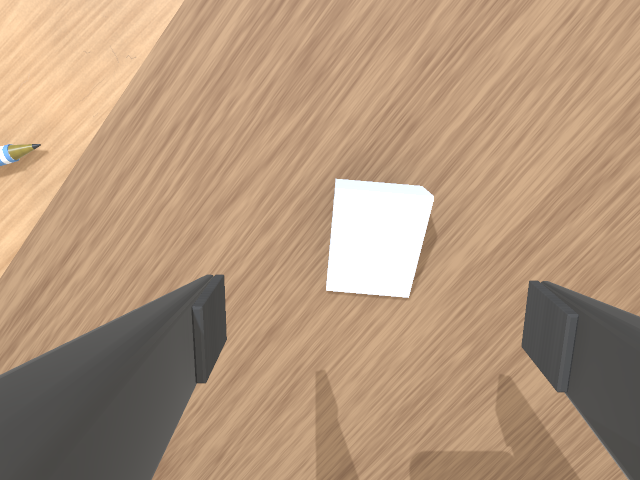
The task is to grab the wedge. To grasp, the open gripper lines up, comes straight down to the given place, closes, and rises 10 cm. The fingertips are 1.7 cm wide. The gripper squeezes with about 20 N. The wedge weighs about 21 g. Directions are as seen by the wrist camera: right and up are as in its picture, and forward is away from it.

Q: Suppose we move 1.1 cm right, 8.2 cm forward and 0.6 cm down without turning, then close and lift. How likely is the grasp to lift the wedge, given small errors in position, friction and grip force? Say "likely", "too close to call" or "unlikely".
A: unlikely
